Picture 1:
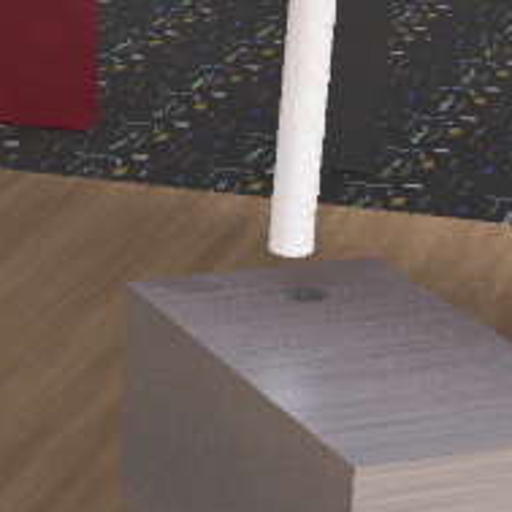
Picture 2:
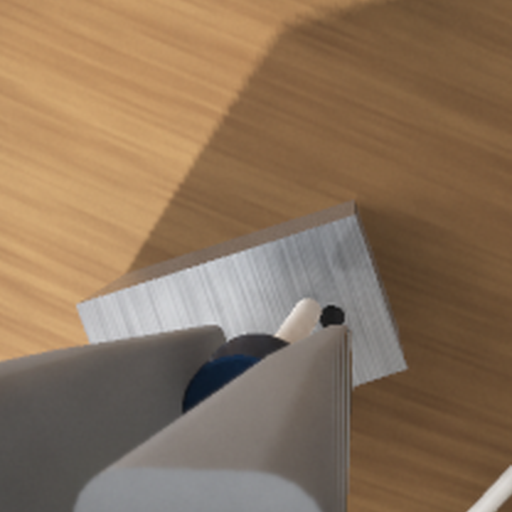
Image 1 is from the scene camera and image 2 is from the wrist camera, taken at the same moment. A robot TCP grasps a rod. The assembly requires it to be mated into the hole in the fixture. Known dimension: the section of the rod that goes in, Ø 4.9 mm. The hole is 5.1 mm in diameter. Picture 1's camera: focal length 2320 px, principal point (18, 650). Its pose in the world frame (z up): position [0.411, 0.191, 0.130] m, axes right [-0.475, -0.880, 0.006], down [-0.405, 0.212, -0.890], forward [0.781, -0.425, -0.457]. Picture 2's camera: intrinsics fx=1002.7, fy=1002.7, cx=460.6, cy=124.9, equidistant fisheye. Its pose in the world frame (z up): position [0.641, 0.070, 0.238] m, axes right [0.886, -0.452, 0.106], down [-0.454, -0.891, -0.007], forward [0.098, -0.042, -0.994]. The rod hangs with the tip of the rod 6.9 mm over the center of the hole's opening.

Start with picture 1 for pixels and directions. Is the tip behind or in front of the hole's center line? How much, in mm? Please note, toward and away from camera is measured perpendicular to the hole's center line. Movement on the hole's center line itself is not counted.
in front, 4.6 mm

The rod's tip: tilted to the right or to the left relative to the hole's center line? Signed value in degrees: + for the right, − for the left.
-2

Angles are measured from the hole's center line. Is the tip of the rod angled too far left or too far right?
Too far left

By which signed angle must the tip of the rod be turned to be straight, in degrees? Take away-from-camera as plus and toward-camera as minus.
-4°
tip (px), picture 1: (290, 248)
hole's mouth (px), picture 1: (304, 295)
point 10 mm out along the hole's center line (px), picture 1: (309, 210)
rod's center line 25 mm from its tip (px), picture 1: (310, 26)
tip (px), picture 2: (308, 311)
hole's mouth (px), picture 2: (331, 317)
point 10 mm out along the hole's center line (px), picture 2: (330, 327)
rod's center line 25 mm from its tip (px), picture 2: (289, 340)
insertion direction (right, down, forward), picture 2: [-0.11, 0.01, 0.99]
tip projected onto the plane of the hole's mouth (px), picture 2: (309, 304)
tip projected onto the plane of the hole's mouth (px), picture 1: (286, 307)
